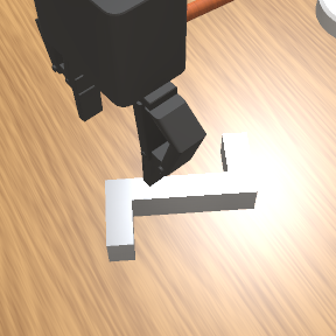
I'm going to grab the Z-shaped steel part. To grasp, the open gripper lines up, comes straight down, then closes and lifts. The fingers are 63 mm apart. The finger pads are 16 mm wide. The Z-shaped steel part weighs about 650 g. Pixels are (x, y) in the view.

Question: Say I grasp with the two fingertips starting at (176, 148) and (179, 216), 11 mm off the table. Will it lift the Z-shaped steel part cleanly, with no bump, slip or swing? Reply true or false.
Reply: true
